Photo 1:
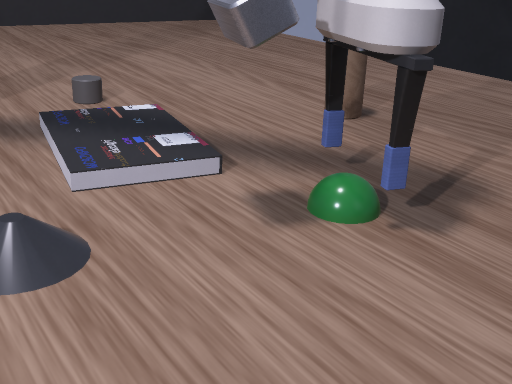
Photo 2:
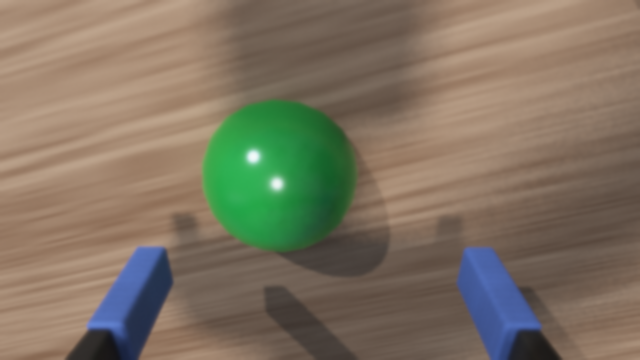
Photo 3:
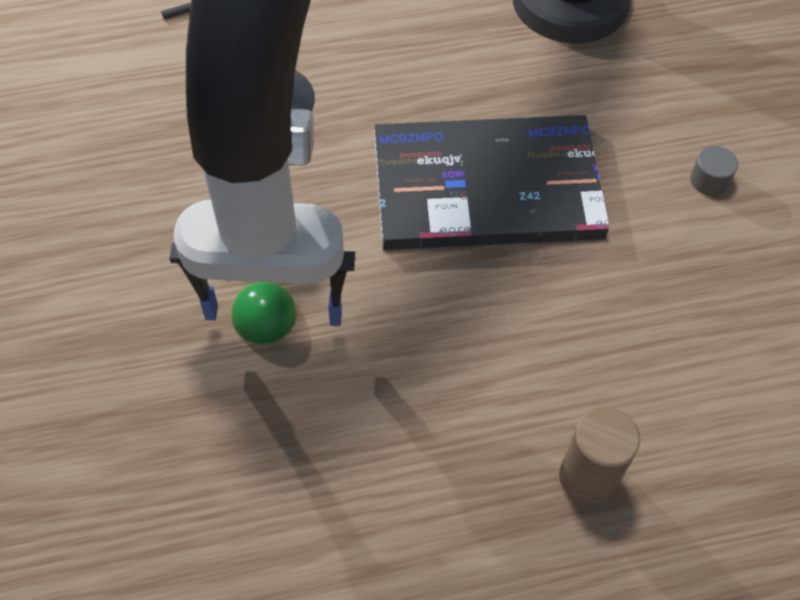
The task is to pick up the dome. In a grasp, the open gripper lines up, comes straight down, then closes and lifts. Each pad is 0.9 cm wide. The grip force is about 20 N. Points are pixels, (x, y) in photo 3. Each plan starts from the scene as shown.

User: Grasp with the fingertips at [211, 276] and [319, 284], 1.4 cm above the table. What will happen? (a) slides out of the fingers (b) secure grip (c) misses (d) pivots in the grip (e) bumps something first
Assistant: a

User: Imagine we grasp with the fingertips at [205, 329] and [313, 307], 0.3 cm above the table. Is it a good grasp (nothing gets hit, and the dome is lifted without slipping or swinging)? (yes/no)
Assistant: yes

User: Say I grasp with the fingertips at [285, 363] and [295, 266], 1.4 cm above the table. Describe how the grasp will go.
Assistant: A finger catches its edge, and pushes it aside.

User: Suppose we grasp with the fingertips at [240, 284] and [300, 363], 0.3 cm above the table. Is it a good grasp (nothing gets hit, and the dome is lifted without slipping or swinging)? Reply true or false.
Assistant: true
